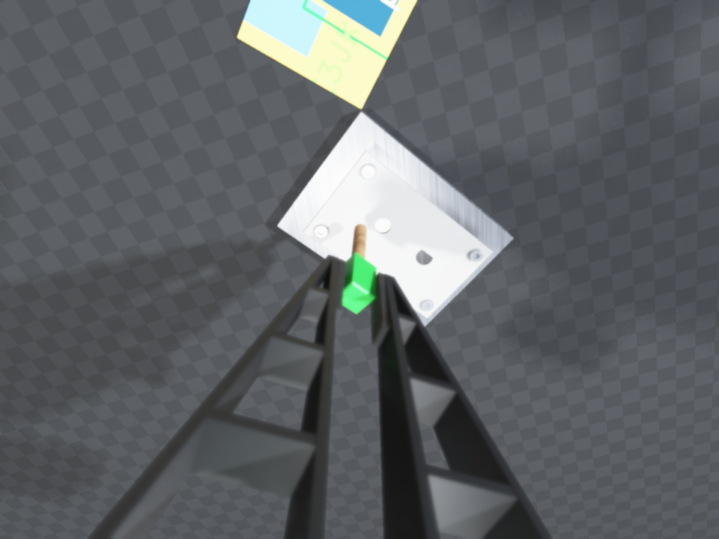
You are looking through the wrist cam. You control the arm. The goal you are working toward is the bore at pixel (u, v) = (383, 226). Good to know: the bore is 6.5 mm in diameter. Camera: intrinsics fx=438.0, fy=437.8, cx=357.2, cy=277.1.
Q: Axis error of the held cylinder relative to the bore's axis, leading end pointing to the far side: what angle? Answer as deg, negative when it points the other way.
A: -10

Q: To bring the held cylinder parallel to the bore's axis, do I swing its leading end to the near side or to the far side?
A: Far side

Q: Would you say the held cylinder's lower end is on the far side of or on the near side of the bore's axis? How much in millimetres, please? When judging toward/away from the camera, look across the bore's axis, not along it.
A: Near side, 4.5 mm

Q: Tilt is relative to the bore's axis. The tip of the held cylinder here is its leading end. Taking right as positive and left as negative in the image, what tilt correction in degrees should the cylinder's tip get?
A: -5°

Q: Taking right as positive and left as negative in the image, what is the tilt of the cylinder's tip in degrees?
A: 5°

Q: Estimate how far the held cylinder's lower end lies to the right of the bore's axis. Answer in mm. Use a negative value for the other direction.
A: -9.1

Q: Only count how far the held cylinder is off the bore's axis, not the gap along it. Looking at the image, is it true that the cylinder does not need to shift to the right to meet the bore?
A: No
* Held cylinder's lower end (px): (360, 229)
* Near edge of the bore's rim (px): (382, 218)
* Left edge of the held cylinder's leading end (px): (353, 230)
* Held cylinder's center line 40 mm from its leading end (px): (354, 296)
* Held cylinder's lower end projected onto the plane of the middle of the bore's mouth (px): (359, 218)
